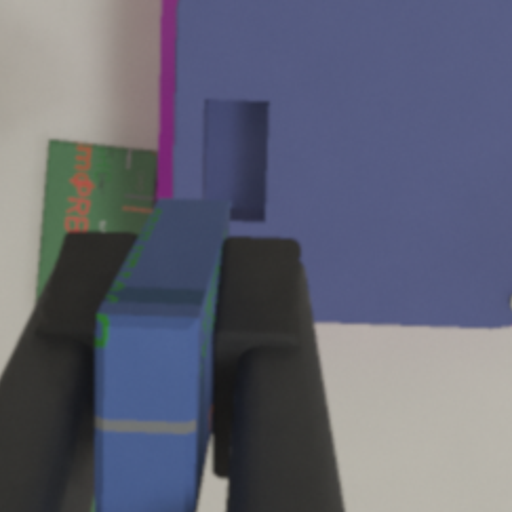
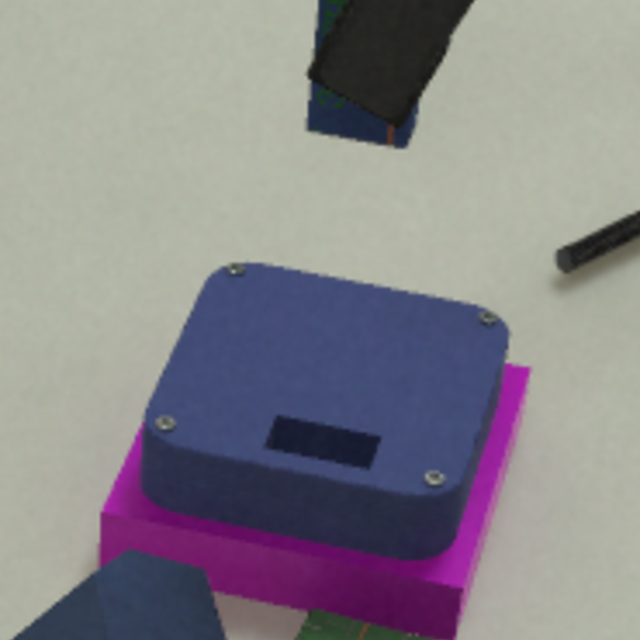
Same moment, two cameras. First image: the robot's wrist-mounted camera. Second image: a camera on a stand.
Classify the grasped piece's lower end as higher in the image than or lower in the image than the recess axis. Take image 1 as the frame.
Lower

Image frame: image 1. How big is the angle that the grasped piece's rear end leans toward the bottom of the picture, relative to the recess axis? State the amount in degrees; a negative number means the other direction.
0

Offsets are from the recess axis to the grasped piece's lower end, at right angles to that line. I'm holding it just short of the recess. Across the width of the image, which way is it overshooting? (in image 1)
To the left.

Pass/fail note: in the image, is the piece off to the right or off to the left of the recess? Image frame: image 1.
Off to the left
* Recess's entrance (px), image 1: [234, 161]
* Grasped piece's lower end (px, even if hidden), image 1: [193, 274]
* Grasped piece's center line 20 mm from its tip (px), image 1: [177, 325]
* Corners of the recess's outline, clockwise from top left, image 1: [204, 99], [269, 101], [265, 222], [201, 220]
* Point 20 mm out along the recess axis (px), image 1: [228, 183]
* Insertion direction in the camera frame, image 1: [0.00, -0.16, 0.99]
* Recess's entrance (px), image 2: [322, 442]
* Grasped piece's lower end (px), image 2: [360, 131]
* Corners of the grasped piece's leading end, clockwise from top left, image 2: [319, 113], [410, 130], [403, 149], [310, 132]
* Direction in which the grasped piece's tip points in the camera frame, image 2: [-0.03, 0.72, 0.69]
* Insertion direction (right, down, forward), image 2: [-0.03, 0.72, 0.69]
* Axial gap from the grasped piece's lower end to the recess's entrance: 72 mm
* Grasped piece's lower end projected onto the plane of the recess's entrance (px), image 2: [324, 446]
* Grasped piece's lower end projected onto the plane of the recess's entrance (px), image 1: [227, 164]

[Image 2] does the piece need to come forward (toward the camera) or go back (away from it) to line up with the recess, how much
back, 1 mm

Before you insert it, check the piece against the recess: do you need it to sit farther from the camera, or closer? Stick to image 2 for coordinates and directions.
Farther
